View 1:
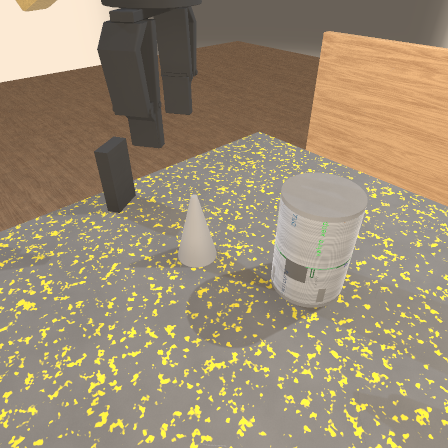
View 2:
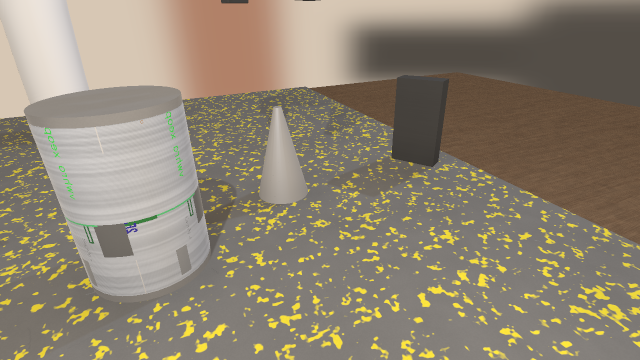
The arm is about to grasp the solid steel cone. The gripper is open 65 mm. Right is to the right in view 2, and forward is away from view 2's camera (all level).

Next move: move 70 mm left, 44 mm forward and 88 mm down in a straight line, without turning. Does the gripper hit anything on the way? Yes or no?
No
